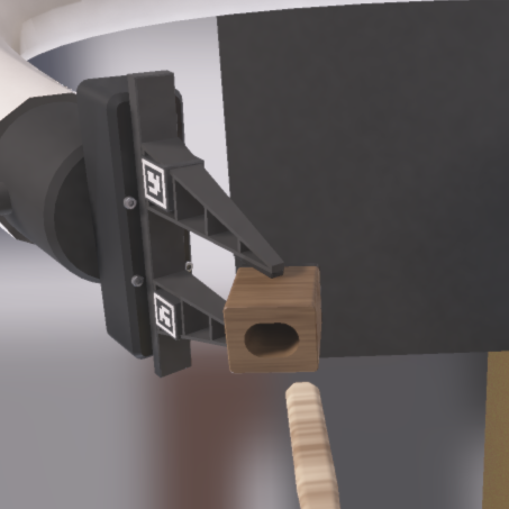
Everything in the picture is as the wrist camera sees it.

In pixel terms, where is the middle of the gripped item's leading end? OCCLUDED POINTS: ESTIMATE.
(301,386)
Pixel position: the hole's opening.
(271,340)
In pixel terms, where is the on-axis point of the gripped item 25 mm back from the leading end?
(308,431)
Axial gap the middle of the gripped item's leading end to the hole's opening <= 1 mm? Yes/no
no
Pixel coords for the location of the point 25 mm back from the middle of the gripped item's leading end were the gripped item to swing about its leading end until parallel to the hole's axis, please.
(296,430)
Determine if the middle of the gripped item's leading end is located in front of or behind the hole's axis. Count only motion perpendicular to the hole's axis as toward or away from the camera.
behind
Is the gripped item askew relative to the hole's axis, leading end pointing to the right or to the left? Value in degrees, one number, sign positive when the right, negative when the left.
-7
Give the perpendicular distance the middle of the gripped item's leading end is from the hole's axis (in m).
0.012
